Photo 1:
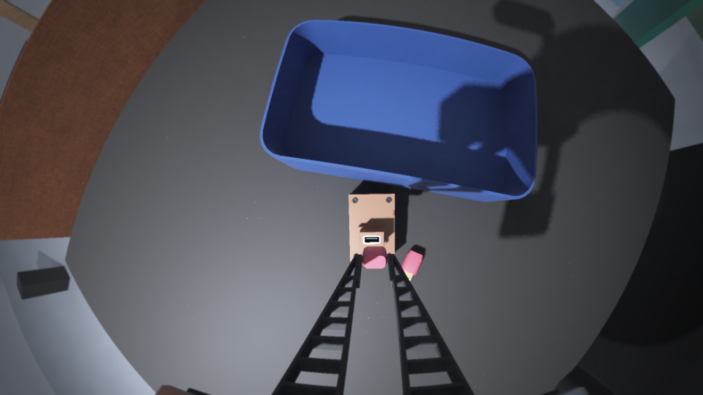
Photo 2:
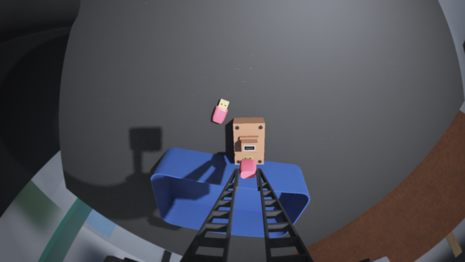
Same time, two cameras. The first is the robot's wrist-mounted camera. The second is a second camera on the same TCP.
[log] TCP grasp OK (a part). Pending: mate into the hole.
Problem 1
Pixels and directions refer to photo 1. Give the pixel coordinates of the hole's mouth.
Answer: (371, 239)
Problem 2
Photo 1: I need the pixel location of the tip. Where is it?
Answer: (374, 248)
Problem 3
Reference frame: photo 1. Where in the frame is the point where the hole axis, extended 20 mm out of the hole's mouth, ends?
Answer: (371, 245)
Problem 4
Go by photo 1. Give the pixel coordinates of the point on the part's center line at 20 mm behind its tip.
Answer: (374, 256)
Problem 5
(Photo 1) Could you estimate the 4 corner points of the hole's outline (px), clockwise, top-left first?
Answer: (364, 236), (379, 236), (379, 242), (364, 242)
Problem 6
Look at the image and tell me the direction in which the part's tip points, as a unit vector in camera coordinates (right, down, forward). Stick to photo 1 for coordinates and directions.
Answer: [0.08, -0.07, 0.99]
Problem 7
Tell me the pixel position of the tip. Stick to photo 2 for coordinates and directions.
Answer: (247, 157)
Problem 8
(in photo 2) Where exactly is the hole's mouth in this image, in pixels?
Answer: (249, 148)
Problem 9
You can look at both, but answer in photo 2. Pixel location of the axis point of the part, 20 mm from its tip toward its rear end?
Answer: (247, 167)
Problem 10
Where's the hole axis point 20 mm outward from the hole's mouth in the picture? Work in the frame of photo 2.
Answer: (249, 156)
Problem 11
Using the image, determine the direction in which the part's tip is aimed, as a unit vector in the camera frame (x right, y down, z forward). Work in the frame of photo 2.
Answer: [0.07, -0.38, 0.92]
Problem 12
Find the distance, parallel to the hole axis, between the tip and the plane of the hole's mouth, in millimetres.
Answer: Hard to tell at this size: about 18 to 42 mm. A closer look would help.
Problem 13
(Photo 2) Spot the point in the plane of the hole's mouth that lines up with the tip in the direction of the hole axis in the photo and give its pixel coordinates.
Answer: (247, 147)
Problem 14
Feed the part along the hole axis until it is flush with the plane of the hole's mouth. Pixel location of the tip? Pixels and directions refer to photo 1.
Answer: (374, 241)
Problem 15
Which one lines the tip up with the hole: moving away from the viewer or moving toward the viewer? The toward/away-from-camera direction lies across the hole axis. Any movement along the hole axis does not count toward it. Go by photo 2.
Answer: Away
